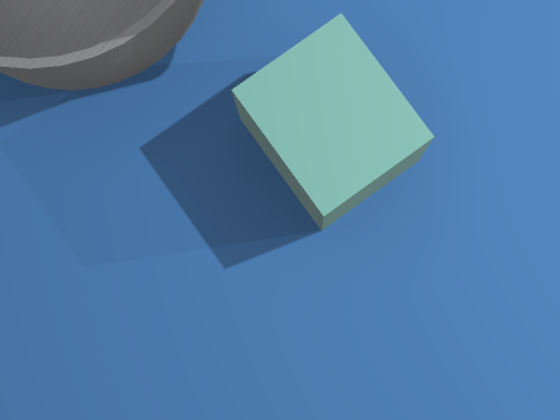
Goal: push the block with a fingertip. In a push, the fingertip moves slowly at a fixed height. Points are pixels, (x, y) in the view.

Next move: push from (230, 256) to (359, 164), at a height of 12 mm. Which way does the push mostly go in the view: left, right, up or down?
right

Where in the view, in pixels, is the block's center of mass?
(330, 127)

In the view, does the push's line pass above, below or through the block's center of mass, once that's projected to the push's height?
Below it

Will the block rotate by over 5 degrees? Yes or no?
Yes
